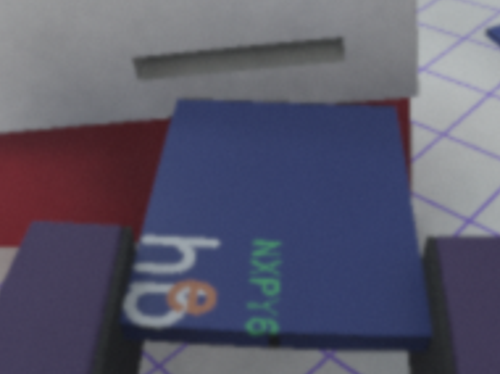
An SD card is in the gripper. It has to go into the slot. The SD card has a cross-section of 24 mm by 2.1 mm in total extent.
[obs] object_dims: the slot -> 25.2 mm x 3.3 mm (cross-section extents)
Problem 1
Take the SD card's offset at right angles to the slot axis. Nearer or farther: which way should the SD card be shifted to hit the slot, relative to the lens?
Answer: Nearer
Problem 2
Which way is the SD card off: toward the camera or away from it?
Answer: Away from the camera, 1 mm.
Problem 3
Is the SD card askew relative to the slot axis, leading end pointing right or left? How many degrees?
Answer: 0 deg
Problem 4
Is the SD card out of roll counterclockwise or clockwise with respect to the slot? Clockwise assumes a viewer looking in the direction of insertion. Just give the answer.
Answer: Clockwise
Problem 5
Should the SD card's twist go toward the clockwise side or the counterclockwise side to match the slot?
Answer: counterclockwise
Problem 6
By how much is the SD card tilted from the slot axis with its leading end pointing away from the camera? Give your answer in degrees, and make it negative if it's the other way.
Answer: 0
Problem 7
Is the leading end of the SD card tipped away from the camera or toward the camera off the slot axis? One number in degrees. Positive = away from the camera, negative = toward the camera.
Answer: 0
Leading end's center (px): (285, 108)
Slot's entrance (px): (237, 59)
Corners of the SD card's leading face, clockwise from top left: (177, 97), (395, 105), (393, 120), (178, 113)
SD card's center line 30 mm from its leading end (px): (276, 322)
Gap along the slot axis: 8 mm
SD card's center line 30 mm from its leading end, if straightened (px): (276, 322)
